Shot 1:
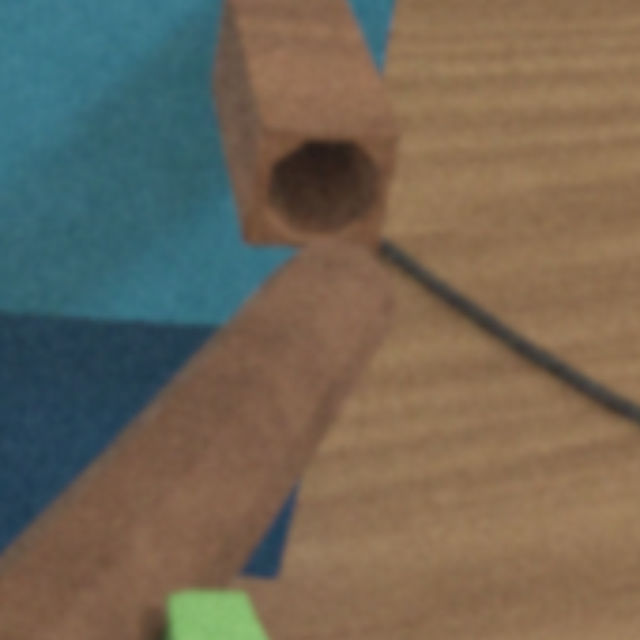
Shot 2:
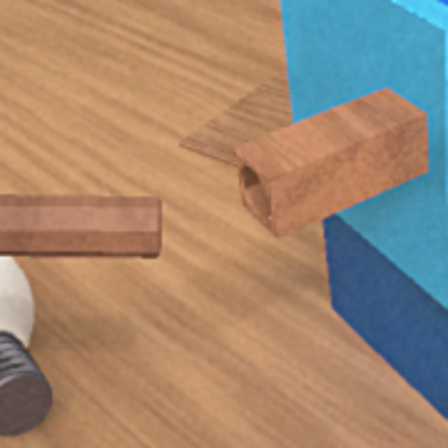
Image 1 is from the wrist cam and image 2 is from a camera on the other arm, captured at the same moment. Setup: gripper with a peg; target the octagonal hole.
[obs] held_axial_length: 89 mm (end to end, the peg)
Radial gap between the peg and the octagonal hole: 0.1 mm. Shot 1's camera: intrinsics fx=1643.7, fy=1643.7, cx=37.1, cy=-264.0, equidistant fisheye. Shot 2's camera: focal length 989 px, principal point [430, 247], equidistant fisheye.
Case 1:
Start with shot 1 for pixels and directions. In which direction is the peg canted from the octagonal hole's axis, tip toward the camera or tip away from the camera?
Away
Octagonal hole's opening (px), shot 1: [322, 190]
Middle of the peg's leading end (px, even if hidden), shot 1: [334, 297]
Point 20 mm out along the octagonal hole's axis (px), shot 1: [349, 281]
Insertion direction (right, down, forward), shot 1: [0.01, -0.24, 0.97]
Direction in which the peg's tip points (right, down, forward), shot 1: [0.39, 0.02, 0.92]
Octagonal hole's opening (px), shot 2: [254, 193]
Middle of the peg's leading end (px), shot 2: [160, 227]
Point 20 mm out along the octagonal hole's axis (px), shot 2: [178, 226]
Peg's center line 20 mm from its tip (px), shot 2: [73, 226]
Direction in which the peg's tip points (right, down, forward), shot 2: [0.95, 0.01, 0.30]
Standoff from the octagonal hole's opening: 23.5 mm
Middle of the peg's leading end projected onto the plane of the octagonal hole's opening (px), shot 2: [250, 189]
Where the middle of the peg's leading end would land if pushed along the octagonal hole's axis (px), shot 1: [304, 189]
